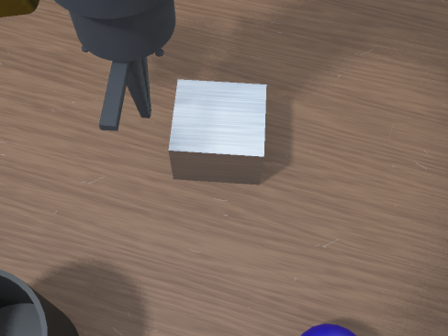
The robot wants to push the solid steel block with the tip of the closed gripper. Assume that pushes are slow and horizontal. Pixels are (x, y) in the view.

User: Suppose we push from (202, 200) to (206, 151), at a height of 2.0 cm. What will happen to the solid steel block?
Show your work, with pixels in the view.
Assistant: In the view, it goes mostly up.
The center of mass is at (219, 132).
The push's line passes left of the center of mass.
Pushing up, left of the center of mass, turns it clockwise.
Answer: It slides, and turns clockwise by about 10° (seen from above).
